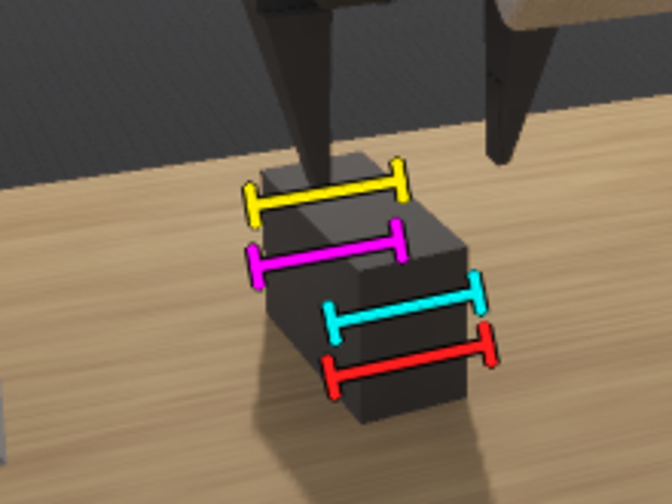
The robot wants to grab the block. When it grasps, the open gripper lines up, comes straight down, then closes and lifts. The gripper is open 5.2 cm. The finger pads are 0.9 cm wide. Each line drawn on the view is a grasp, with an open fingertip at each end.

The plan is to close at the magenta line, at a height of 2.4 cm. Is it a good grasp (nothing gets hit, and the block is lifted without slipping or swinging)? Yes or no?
Yes
